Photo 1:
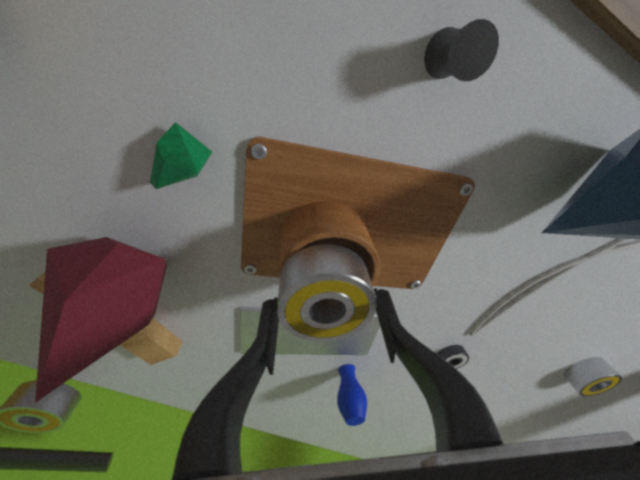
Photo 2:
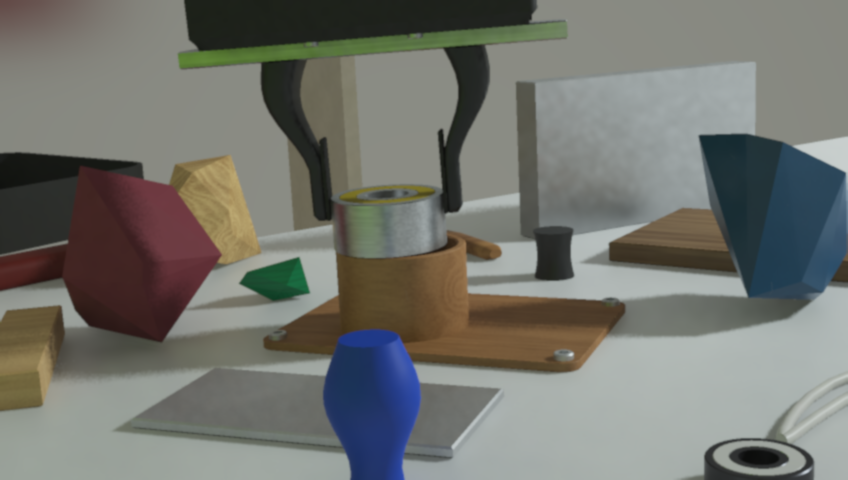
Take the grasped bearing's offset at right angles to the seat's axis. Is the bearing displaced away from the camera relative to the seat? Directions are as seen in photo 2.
No
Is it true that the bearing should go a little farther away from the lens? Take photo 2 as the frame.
Yes
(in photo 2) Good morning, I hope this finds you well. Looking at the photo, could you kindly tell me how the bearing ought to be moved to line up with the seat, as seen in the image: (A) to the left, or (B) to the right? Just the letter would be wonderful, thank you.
B
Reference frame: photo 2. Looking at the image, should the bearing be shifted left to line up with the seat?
No
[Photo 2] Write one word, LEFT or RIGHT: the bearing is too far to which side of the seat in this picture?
LEFT
